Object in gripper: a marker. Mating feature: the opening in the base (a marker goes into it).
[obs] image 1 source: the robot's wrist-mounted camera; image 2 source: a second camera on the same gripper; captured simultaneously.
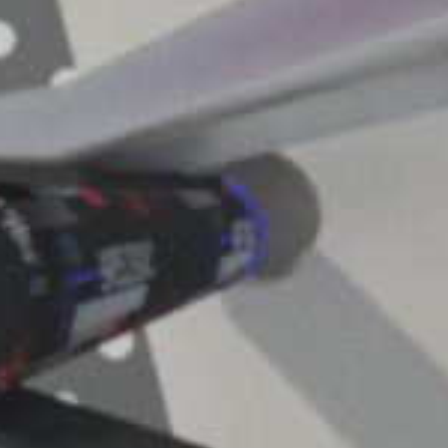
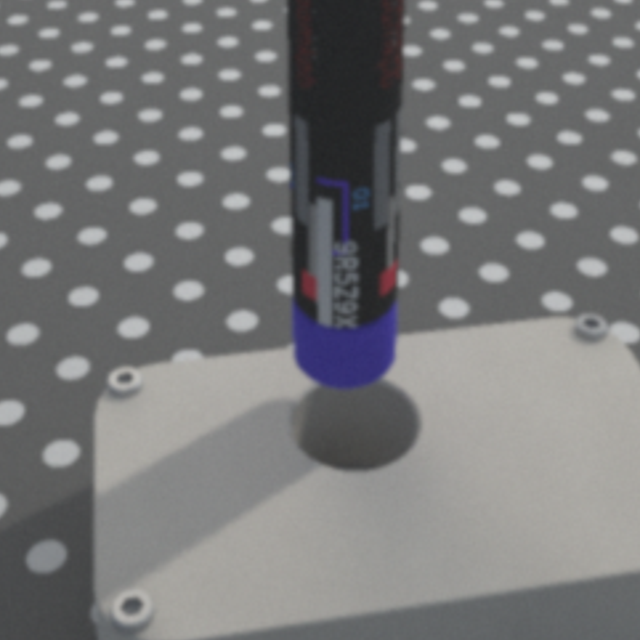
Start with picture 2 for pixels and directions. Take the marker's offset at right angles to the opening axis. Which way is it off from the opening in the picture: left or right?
Left

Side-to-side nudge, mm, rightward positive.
2 mm

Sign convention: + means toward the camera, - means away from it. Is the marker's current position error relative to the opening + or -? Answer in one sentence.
The error is -.

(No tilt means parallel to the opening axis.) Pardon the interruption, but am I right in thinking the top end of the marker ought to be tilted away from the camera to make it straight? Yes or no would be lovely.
Yes

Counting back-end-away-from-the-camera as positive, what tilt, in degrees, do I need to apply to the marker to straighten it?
4 degrees
